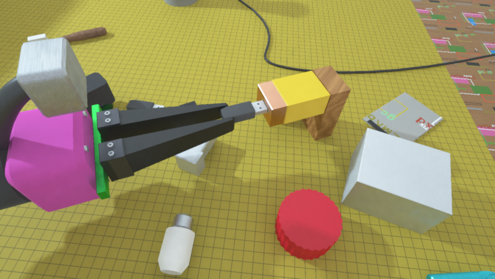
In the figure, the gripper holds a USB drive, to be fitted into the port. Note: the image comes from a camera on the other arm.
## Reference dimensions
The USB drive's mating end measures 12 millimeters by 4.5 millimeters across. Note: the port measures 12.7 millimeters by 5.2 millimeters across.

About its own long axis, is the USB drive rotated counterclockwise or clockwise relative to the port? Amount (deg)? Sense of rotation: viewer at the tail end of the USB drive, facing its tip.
Unclear from this view: probably between 15 deg clockwise and 21 deg counterclockwise. I'd look again from closer, or from another side.
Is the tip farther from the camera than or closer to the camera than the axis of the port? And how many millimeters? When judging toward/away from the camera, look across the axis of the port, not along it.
Unclear from this view: probably between 3 mm closer and 9 mm farther. A closer look or another angle would help.
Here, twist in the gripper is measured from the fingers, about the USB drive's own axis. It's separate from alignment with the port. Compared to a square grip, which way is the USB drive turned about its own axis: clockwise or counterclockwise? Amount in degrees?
Unclear from this view: probably between 23 deg clockwise and 12 deg counterclockwise. I'd look again from closer, or from another side.
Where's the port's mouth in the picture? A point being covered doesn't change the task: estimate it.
[265, 105]
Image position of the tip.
[265, 106]
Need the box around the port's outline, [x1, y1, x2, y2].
[262, 99, 268, 112]
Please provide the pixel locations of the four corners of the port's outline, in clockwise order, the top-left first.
[262, 99], [268, 108], [267, 112], [262, 103]
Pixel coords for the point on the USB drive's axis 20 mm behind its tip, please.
[244, 111]
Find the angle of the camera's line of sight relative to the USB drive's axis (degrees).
72
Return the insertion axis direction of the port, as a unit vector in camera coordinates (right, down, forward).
[0.94, -0.26, 0.23]
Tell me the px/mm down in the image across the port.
1.1
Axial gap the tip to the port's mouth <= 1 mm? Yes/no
yes
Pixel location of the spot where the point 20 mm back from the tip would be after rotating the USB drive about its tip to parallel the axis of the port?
[244, 111]
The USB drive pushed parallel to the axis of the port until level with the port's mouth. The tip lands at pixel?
[265, 106]
